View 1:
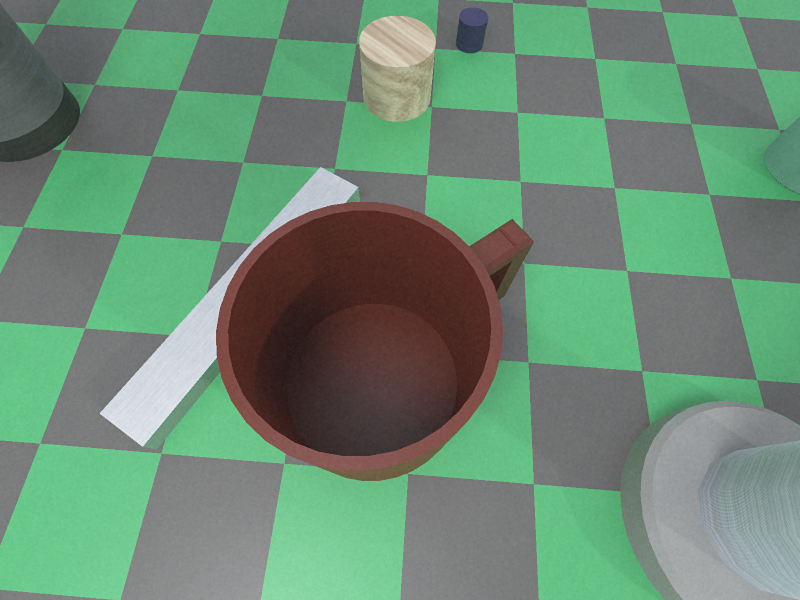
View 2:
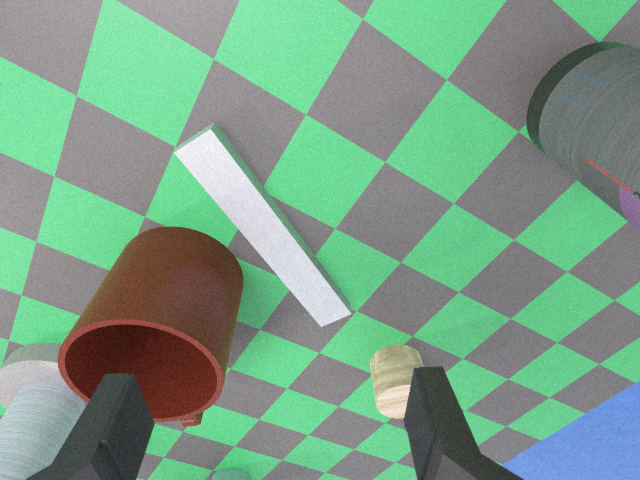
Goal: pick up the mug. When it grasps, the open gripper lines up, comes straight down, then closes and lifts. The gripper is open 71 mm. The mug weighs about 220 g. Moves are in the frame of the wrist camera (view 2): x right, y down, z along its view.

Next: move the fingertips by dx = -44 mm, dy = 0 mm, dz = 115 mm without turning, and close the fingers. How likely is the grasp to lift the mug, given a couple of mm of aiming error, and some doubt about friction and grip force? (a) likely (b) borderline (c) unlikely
a

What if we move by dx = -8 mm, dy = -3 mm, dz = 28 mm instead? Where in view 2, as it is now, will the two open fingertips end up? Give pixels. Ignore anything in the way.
(157, 357) and (366, 353)

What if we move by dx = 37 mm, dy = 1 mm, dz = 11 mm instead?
(286, 389) and (525, 383)

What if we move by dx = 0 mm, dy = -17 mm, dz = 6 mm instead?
(155, 330) and (403, 325)

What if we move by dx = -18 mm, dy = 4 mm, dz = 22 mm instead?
(119, 383) and (339, 378)

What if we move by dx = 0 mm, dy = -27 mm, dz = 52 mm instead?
(202, 280) and (380, 277)

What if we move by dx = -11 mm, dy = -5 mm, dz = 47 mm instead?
(171, 338) and (354, 335)

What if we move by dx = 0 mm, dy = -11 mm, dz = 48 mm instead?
(198, 321) and (381, 318)
